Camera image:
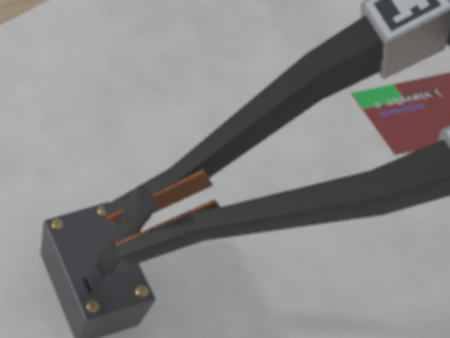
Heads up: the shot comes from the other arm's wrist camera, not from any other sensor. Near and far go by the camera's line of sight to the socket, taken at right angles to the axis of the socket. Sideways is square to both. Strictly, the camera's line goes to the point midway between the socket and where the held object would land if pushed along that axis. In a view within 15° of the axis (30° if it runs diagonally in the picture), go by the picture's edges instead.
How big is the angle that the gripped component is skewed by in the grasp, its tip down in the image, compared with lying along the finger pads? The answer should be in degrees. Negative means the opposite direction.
-1

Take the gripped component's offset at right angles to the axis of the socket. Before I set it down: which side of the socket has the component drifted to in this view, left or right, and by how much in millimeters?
Right, 3.5 millimeters

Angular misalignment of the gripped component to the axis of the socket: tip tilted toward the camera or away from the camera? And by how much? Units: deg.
2 deg away

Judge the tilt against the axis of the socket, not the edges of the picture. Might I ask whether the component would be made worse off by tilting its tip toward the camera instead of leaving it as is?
No

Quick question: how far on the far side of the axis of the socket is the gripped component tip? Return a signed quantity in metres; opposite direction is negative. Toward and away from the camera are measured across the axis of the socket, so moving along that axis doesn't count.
0.0070

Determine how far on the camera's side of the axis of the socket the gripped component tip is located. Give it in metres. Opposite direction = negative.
-0.0070

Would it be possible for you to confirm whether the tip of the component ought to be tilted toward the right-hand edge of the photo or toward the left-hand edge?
It ought to be tilted toward the right-hand edge.

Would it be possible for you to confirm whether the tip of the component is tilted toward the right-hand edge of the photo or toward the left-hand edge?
It is tilted toward the left-hand edge.

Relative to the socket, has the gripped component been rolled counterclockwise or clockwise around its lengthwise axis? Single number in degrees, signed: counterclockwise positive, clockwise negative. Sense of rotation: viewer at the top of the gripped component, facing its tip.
8
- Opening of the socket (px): (87, 285)
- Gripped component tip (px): (100, 272)
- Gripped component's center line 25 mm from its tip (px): (113, 250)
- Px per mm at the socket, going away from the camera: 1.8
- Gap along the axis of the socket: 0.0032 m
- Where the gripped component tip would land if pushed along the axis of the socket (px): (99, 275)
